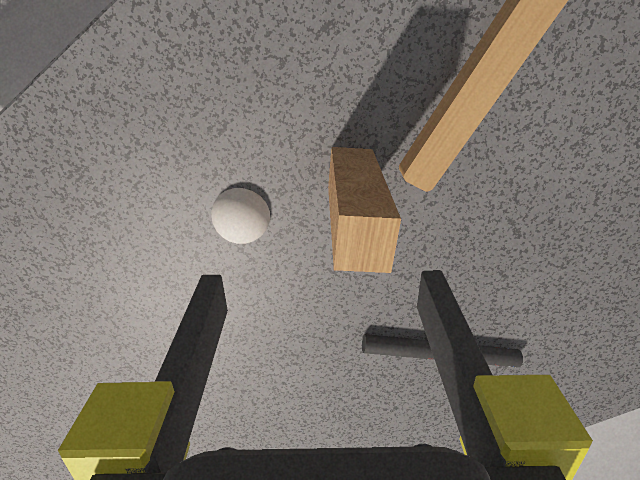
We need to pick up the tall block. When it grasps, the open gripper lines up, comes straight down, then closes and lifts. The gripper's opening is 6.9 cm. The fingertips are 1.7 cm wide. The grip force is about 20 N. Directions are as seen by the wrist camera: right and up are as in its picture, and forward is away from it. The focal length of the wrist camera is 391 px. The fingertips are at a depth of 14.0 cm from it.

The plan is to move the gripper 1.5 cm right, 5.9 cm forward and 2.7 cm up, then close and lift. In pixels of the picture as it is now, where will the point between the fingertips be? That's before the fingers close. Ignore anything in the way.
(349, 221)

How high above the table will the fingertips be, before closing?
7.9 cm

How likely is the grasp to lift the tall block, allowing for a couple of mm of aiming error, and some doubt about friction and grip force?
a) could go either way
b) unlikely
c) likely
c
